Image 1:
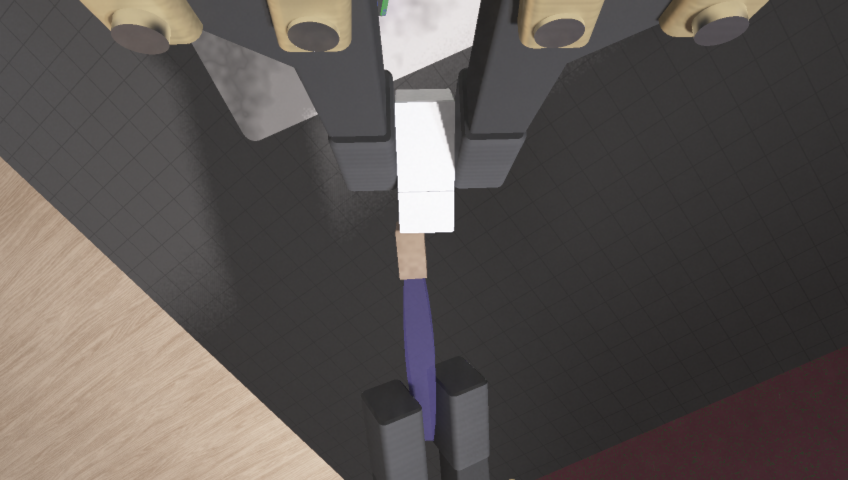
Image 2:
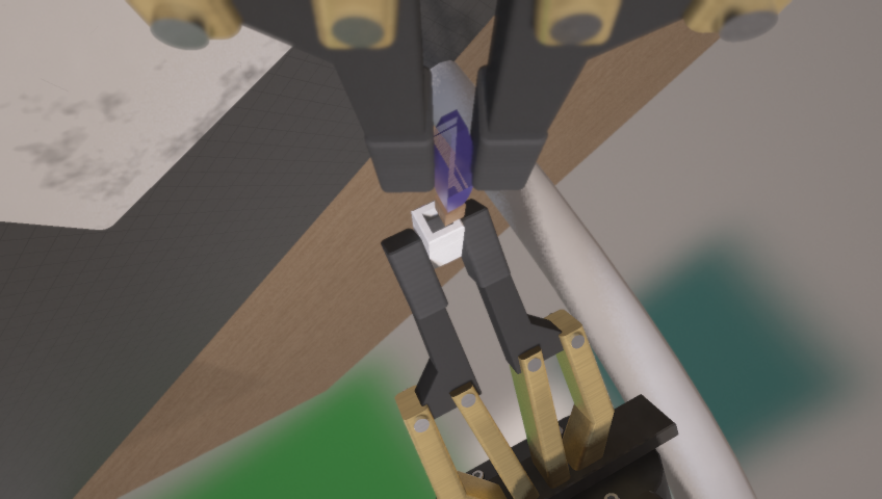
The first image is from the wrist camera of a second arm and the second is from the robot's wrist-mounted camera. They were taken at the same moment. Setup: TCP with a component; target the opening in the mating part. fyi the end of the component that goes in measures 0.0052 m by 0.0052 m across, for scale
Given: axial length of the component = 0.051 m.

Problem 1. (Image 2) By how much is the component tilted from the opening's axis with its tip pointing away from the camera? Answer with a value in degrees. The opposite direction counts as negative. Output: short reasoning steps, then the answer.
Tip at (449, 212)
50 mm back along its center line: (454, 124)
If it were straight, that would be at (454, 93)
The difference has a component of 29.8 px closer to the camera
At about 5.51 px/mm, that's 29.8 / 5.51 = 5.4 mm
Its rear end leans asin(5.4 / 50) = 6° that way, so its tip points farther from the camera
So: 6
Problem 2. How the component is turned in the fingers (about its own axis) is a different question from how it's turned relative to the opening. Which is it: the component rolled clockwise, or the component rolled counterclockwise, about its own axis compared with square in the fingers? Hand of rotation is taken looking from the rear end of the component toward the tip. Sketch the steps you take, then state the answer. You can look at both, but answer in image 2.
Across its tip, its midline runs from (440, 217) to (458, 207)
Square in the fingers, that would run from (438, 212) to (460, 212)
So it's rolled about 27° counterclockwise
So: counterclockwise
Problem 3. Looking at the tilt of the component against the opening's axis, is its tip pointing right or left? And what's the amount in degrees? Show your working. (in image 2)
Tip at (449, 212)
50 mm back along its center line: (454, 124)
If it were straight, that would be at (454, 93)
The difference has a component of 0.3 px right
At about 6.34 px/mm, that's 0.3 / 6.34 = 0.0 mm
Its rear end leans asin(0.0 / 50) = 0° that way
So: 0°
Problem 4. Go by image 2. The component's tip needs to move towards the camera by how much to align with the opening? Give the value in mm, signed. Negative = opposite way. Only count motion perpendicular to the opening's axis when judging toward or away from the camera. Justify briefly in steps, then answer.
Image 2: tip at (449, 212), opening at (437, 218)
Image 1: tip at (409, 225), opening at (425, 222)
Let g be the gap along the axis, d the offset away from image 2's camera, and s the offset to the right in image 2
s ≈ 2.8 mm
In image 2 it looks 1.4 mm out along the axis: 0.37 g + 0.93 d - 0.03 s = 1.4
In image 1 it looks 0.6 mm out along the axis: 0.91 g - 0.37 d + 0.21 s = 0.6
Solving: g = 0.6 mm, d = 1.4 mm
So: 1.4
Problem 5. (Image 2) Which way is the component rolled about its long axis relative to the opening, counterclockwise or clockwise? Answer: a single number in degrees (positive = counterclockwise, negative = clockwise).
2
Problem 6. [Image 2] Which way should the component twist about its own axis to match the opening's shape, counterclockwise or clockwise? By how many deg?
2° clockwise
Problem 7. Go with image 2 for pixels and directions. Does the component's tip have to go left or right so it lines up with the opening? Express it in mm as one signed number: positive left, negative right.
2.8
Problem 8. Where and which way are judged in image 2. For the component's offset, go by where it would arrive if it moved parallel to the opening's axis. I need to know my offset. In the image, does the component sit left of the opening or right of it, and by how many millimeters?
Right of it, 2.8 mm
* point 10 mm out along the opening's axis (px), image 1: (426, 267)
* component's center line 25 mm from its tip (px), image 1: (419, 337)
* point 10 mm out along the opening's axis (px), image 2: (437, 202)
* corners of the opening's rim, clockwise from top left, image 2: (421, 213), (443, 203), (453, 223), (432, 233)
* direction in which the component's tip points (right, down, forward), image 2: [-0.02, 0.21, 0.98]
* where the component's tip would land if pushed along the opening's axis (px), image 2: (449, 213)
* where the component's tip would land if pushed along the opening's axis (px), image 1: (409, 222)
